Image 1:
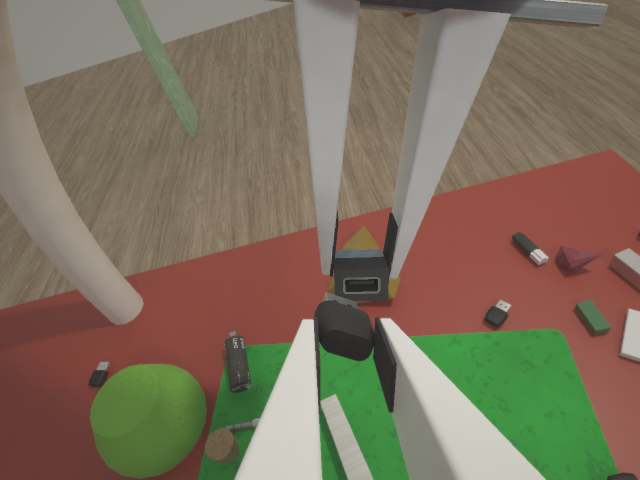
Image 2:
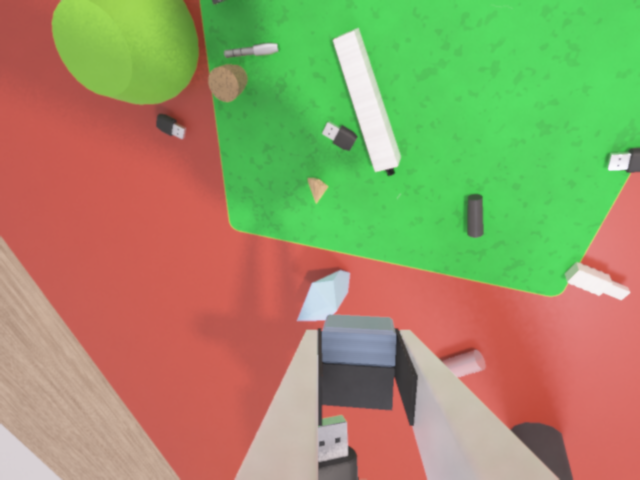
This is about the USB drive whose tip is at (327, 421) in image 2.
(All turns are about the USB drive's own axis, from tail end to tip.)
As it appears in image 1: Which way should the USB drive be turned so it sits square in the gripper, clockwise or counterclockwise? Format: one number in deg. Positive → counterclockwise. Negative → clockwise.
19.8

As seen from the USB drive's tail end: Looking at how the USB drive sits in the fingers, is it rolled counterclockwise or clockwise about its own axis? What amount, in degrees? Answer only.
clockwise, 19.8°

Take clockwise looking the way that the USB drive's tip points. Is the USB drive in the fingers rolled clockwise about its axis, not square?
yes
